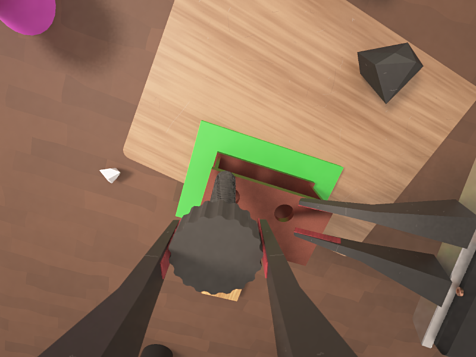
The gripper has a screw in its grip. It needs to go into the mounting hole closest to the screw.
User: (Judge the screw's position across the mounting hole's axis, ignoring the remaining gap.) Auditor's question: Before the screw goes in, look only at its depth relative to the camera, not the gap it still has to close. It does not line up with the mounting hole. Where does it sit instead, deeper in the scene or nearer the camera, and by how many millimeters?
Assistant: Nearer the camera, 15.5 mm
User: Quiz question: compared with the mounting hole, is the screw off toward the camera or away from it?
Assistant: Toward it
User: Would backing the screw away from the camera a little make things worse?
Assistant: No
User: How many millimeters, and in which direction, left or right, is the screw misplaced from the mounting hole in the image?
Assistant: 4.6 mm, left
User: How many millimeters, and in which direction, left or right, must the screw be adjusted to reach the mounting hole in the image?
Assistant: 4.6 mm, right
